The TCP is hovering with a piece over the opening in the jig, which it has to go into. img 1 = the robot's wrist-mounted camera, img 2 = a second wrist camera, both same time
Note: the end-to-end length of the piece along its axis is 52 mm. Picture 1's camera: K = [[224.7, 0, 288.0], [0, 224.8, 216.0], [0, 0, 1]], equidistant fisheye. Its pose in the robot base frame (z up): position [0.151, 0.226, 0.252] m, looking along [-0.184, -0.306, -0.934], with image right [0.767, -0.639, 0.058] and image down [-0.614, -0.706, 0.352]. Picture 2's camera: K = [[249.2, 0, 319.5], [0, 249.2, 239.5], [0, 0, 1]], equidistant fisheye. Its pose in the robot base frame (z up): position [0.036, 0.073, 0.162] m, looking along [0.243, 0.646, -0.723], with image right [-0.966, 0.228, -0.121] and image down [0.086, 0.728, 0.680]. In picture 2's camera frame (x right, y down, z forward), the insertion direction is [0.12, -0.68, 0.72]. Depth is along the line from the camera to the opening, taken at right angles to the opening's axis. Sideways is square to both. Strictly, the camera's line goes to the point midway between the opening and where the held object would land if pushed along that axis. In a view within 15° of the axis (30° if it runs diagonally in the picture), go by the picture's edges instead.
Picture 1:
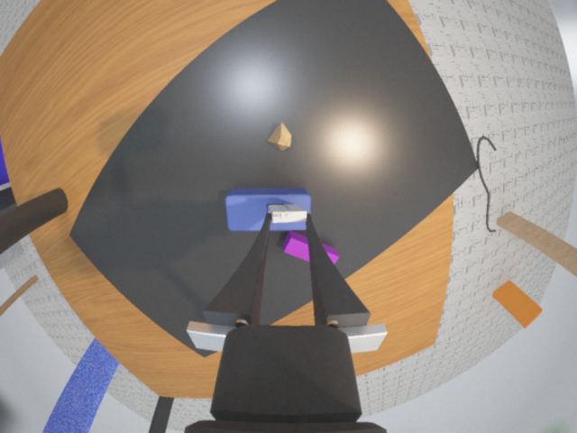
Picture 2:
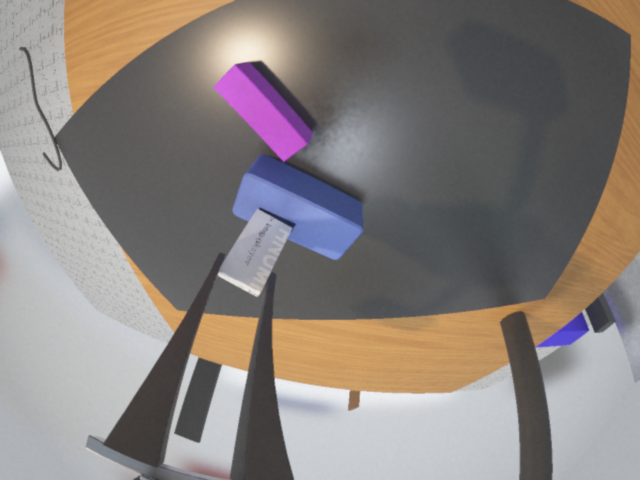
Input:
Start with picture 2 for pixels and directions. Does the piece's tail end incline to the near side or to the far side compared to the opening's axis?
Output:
Far side
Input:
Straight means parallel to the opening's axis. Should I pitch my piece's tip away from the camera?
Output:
Yes.
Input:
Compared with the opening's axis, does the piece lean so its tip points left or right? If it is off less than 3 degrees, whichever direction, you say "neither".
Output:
Right
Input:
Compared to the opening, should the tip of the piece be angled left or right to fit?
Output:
Left.
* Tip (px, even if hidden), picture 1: (281, 208)
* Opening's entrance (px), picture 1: (280, 208)
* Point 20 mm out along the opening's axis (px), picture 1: (280, 214)
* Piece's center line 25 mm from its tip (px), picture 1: (284, 212)
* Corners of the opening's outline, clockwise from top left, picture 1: (266, 204), (293, 203), (293, 212), (266, 212)
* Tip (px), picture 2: (273, 221)
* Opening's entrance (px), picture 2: (275, 219)
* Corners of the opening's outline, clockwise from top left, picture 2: (259, 207), (296, 223), (291, 232), (255, 216)
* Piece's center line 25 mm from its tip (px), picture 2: (257, 248)
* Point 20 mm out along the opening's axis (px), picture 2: (268, 239)
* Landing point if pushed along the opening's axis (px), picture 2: (274, 219)
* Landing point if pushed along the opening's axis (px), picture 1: (281, 208)
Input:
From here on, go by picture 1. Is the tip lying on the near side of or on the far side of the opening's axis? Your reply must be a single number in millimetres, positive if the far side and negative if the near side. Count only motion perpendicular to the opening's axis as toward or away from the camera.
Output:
-0.1
